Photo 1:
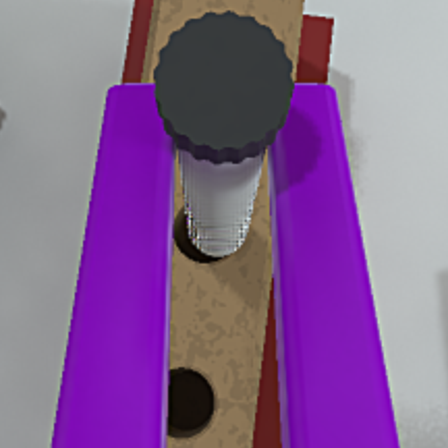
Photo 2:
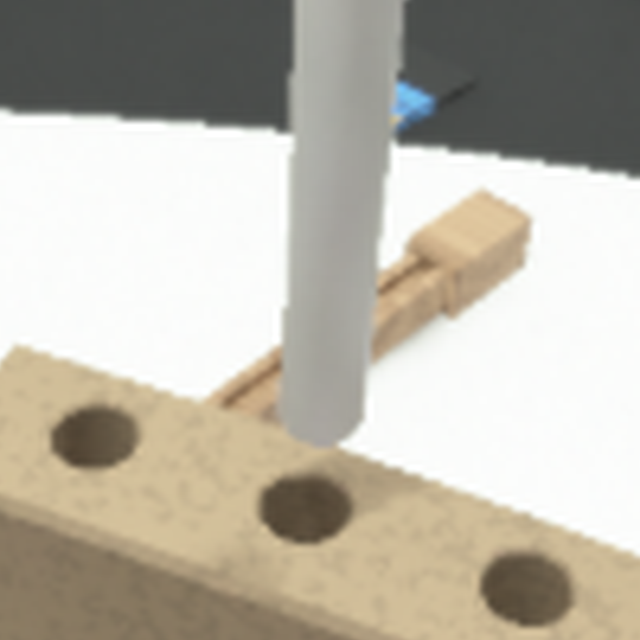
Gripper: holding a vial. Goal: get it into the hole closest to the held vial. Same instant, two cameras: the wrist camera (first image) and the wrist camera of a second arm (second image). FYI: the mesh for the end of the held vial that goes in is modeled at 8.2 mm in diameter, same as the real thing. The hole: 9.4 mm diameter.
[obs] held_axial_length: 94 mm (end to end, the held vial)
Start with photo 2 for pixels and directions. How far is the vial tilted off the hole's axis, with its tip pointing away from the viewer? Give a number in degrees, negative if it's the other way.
0
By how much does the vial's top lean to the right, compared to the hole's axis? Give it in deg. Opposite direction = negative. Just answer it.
0
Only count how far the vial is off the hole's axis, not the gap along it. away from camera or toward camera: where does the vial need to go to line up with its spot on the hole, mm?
toward camera, 1.7 mm
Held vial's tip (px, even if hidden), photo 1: (218, 226)
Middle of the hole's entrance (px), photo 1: (204, 229)
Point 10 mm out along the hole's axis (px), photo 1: (204, 221)
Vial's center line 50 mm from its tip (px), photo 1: (220, 171)
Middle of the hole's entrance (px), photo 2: (304, 505)
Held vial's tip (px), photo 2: (321, 420)
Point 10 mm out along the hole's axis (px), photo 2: (309, 436)
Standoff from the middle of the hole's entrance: 10.6 mm
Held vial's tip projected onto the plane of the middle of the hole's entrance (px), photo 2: (315, 494)
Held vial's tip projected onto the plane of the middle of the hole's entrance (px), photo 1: (217, 234)
